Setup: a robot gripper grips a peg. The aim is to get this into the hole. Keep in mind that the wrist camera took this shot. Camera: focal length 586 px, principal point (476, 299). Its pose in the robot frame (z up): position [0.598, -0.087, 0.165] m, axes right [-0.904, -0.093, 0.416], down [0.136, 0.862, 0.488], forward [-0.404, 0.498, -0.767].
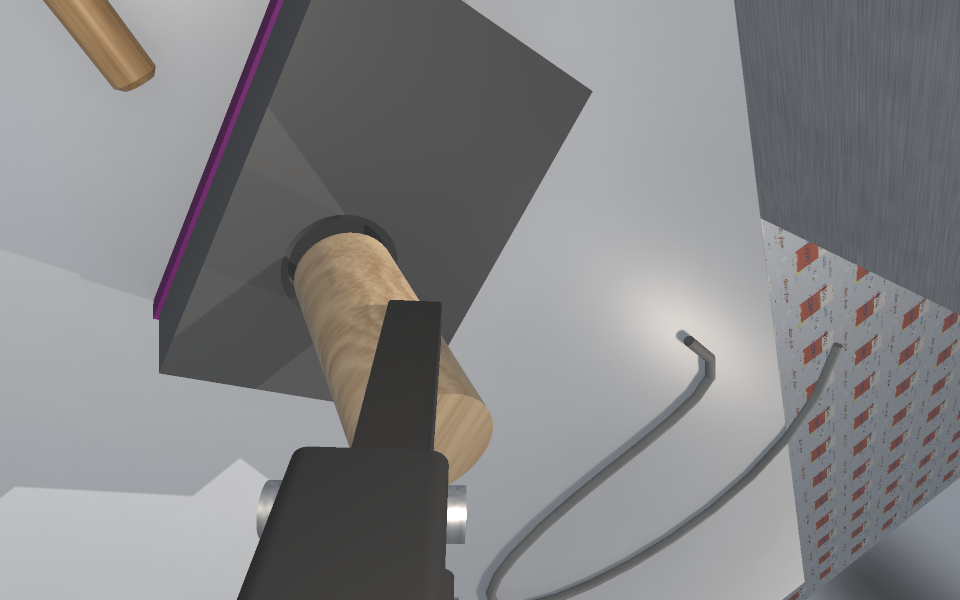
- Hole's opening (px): (341, 269)
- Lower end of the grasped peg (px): (345, 277)
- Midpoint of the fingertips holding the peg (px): (414, 403)
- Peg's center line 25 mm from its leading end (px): (374, 337)
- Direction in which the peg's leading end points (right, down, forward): [-0.41, -0.54, 0.74]
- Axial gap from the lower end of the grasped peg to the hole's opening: 4.2 mm
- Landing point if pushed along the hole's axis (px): (341, 269)
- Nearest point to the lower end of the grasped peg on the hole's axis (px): (345, 277)

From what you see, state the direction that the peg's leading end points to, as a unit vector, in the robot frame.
[0.00, -0.06, -1.00]

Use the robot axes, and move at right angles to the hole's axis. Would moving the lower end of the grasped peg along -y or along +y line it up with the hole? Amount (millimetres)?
-y, 0.1 mm

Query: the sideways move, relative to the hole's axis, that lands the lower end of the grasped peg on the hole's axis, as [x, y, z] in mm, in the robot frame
[0.0, -0.1, 0.0]

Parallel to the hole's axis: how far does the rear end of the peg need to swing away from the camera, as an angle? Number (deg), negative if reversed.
-3

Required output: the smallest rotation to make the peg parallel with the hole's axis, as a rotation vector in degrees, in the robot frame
[3, 0, 0]
